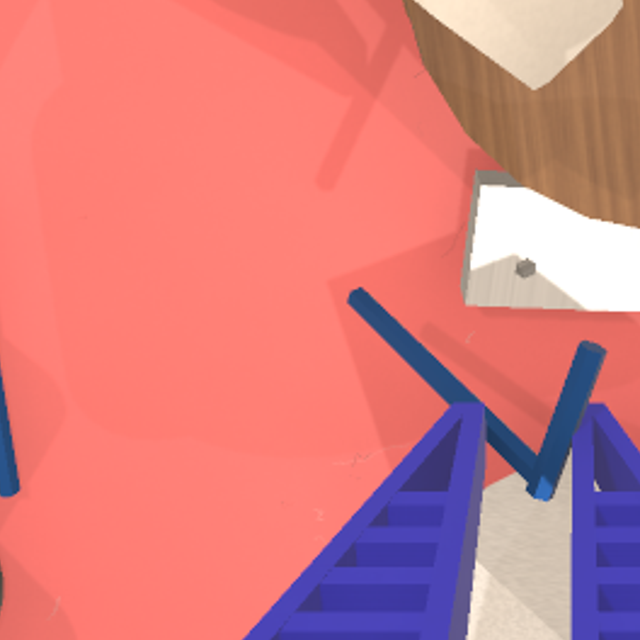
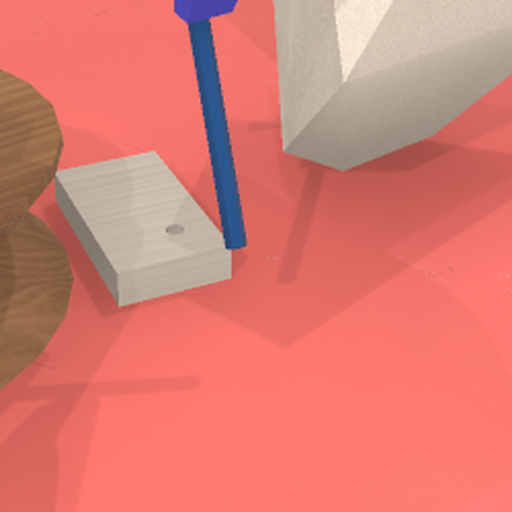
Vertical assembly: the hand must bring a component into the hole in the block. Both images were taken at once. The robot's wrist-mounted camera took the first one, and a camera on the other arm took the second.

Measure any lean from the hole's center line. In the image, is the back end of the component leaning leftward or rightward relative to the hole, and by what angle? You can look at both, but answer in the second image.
Leftward, 9°
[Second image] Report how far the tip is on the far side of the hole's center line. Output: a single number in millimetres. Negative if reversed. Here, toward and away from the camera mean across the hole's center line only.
-25.5
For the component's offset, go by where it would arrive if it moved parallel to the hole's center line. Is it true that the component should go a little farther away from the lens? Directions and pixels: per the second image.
Yes
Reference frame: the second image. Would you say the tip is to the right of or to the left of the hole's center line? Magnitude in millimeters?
10.1 mm right
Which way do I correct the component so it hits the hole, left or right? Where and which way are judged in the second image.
left
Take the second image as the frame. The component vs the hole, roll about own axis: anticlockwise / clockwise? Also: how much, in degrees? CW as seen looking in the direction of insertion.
Hard to tell from this view: somewhere between 18° clockwise and 10° anticlockwise. I'd look again from closer, or from another side.
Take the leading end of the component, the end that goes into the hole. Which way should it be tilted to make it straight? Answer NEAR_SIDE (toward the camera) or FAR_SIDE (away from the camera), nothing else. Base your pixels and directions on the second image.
FAR_SIDE
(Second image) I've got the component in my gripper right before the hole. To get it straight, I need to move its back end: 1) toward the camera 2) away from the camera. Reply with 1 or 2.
1
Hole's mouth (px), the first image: [525, 268]
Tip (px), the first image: [356, 296]
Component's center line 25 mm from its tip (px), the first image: [442, 380]
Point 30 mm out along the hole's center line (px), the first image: [563, 363]
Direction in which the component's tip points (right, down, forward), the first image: [-0.58, -0.33, 0.75]
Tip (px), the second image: [236, 247]
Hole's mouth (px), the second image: [175, 229]
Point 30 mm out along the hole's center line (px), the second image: [170, 76]
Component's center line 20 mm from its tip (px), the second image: [215, 120]
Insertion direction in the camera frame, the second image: [-0.01, 0.90, 0.44]
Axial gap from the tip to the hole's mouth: 12.4 mm
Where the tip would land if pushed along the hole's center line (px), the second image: [236, 313]
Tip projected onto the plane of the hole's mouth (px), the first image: [353, 260]
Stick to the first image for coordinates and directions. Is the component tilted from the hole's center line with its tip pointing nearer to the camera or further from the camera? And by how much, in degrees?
8° nearer
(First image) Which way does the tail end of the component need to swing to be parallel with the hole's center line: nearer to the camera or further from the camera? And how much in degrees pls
8° nearer
